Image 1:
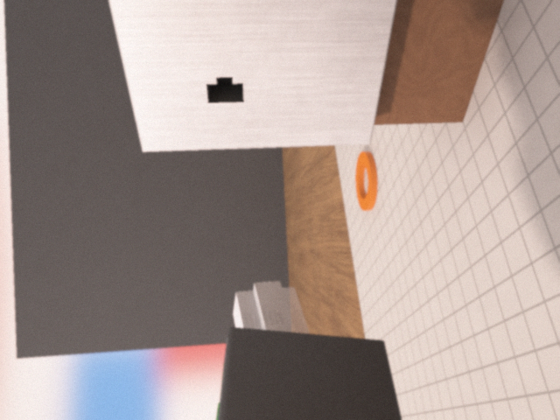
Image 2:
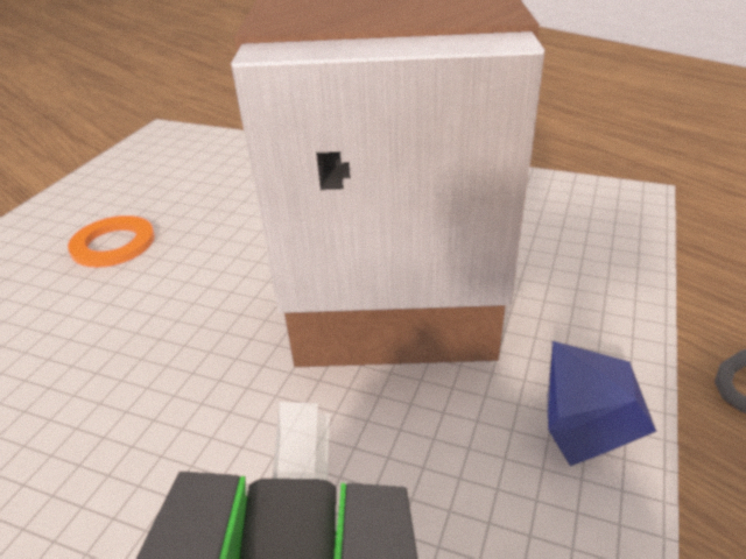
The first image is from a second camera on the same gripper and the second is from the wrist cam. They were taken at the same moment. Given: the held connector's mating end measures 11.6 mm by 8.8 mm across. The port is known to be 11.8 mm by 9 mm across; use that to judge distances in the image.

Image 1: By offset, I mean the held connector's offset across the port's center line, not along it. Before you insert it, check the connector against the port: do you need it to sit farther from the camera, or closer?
Closer
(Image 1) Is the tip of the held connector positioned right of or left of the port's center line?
Right
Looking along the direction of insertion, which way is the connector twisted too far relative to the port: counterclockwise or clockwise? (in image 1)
clockwise
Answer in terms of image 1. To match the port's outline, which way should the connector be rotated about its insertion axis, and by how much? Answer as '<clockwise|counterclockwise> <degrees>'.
counterclockwise 8
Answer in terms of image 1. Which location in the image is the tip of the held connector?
(263, 299)
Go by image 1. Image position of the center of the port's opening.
(225, 93)
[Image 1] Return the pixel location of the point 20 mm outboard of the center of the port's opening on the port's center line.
(225, 126)
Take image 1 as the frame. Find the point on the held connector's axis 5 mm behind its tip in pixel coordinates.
(268, 320)
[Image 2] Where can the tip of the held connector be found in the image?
(298, 419)
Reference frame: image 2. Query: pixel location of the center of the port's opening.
(330, 171)
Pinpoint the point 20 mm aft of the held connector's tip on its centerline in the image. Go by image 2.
(290, 530)
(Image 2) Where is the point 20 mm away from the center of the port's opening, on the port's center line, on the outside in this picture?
(325, 208)
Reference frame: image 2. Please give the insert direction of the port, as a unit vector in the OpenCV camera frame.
[-0.01, -0.62, 0.78]
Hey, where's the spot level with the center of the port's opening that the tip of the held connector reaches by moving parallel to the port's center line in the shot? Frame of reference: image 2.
(326, 193)
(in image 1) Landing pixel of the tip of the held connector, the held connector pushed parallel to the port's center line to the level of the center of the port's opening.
(247, 97)
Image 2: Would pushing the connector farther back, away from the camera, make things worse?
Yes
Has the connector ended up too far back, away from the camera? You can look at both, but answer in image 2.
Yes
